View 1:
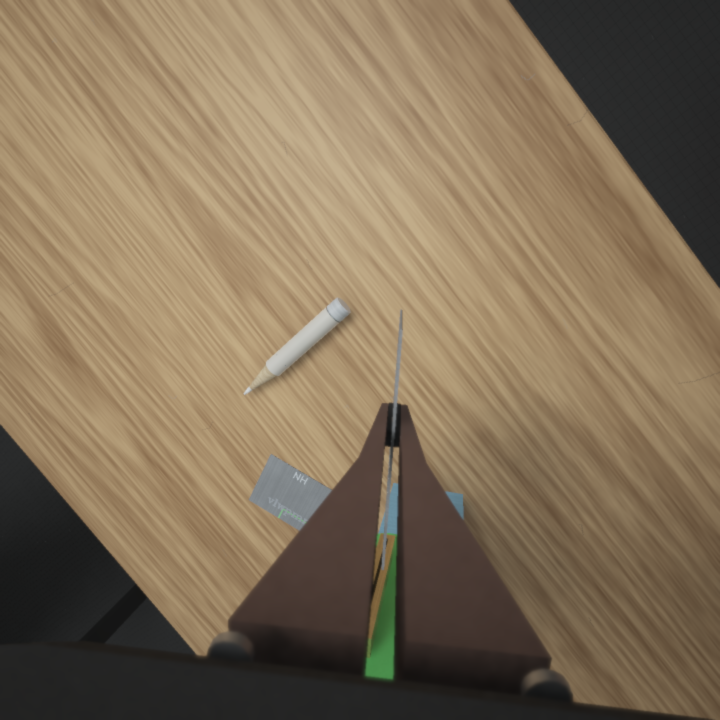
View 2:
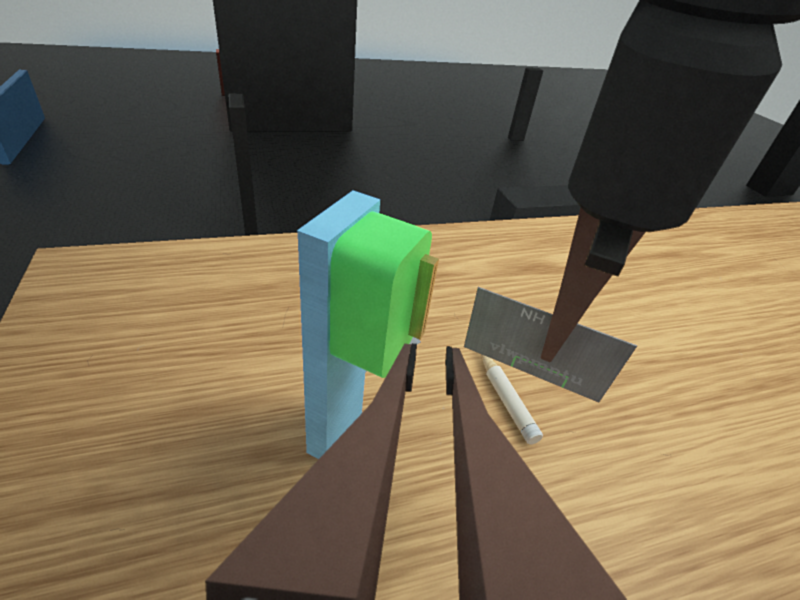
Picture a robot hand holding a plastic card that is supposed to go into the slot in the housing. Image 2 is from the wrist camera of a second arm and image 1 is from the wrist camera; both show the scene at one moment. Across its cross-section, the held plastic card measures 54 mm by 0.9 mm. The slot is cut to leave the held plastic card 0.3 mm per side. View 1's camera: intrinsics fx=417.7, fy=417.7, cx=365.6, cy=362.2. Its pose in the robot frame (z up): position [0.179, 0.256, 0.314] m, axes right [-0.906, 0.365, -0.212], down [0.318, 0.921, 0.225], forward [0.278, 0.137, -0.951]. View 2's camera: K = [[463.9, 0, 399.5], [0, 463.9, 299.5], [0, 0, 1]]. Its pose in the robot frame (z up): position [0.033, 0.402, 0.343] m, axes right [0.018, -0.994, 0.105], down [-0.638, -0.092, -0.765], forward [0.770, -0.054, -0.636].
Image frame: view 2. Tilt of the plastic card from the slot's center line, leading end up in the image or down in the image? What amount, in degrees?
0 degrees

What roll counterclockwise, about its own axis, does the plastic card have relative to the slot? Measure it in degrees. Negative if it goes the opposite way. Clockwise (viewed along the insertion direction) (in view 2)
+8

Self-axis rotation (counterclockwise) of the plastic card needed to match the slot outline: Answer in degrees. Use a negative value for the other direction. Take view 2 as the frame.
-8

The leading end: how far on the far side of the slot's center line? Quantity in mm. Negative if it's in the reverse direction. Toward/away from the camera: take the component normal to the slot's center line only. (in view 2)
-2.3

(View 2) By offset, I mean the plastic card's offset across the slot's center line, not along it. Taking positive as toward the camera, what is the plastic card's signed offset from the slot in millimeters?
+2.3 mm
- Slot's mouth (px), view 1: (376, 577)
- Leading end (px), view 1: (385, 523)
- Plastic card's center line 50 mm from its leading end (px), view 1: (394, 410)
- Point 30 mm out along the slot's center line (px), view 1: (381, 516)
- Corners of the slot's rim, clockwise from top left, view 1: (385, 539), (388, 539), (365, 628), (361, 627)
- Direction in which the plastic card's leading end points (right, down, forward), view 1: [-0.06, 0.97, 0.24]
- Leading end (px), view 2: (470, 318)
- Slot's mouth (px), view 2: (429, 301)
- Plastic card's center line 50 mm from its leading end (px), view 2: (552, 351)
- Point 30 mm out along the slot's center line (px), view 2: (474, 319)
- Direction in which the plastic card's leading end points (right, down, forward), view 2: [-0.89, -0.36, 0.28]
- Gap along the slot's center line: 27.9 mm
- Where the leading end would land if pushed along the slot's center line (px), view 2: (427, 302)
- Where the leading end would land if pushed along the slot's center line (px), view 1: (381, 580)
